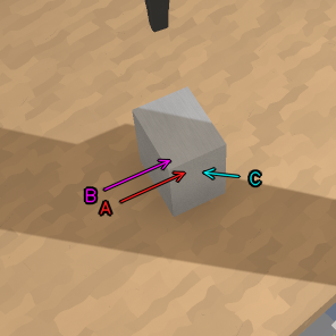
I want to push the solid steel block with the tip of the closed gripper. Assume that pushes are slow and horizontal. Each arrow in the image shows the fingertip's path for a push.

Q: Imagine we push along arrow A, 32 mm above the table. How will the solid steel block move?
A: It slides, and turns counterclockwise by about 20° (seen from above).
